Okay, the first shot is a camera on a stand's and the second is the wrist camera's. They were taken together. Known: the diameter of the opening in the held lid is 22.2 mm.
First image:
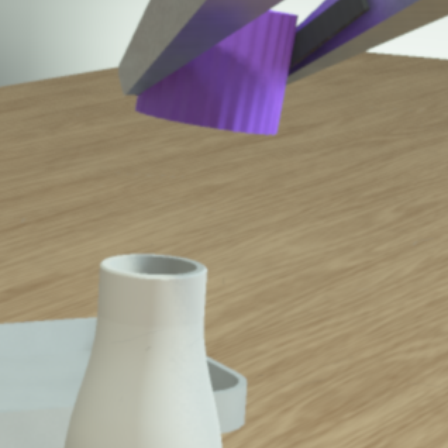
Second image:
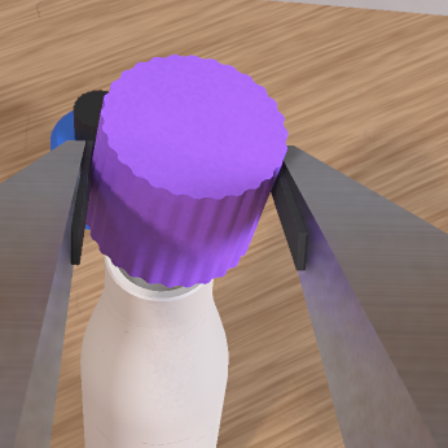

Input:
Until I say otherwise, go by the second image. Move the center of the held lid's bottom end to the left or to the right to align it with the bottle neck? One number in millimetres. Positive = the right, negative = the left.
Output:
-1.1

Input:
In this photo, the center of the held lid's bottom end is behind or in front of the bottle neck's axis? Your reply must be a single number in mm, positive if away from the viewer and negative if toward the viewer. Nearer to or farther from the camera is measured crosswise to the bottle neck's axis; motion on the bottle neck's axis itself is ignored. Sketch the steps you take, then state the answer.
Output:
The second image: lower end at (168, 214), bottle neck at (160, 252)
The first image: lower end at (205, 121), bottle neck at (153, 265)
Let g be the gap along the axis, d the offset away from the second image's camera, and s the offset to the right in the second image
s ≈ 1.1 mm
In the second image it looks 5.8 mm out along the axis: 0.57 g + 0.82 d = 5.8
In the first image it looks 26.7 mm out along the axis: 0.98 g + 0.18 d + 0.11 s = 26.7
Solving: g = 29.6 mm, d = -13.5 mm
Answer: -13.5

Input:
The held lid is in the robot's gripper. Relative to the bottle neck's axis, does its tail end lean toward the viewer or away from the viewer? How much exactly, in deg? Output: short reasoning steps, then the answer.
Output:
If it were straight, the held lid would be seen about 37° from end-on
It's seen about 37° from end-on
Its tail end leans 37 - 37 = 0°
Answer: 0°

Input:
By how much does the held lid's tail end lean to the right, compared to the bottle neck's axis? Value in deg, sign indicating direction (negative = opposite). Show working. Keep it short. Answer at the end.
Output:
Lower end at (168, 214)
20 mm back along its center line: (193, 129)
If it were straight, that would be at (174, 127)
The difference has a component of 19.1 px to the right
At about 7.23 px/mm, that's 19.1 / 7.23 = 2.6 mm
Its tail end leans asin(2.6 / 20) = 7° that way, so its lower end points to the left
Answer: 7

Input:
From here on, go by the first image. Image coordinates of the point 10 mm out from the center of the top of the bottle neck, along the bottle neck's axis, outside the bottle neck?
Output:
(156, 214)

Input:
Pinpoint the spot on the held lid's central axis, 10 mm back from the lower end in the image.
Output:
(215, 67)

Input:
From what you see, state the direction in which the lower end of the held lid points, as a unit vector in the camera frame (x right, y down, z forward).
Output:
[-0.15, 0.97, 0.21]

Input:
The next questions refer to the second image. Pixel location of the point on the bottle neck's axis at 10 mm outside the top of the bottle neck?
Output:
(161, 219)

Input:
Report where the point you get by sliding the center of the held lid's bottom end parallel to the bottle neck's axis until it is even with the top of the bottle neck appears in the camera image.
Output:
(162, 317)

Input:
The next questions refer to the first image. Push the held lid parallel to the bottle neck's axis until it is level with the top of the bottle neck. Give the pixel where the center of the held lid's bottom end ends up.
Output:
(195, 280)

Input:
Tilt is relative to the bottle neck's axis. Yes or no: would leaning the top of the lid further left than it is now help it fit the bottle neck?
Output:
yes

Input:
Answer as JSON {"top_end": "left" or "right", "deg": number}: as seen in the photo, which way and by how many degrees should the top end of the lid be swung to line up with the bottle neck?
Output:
{"top_end": "left", "deg": 7}
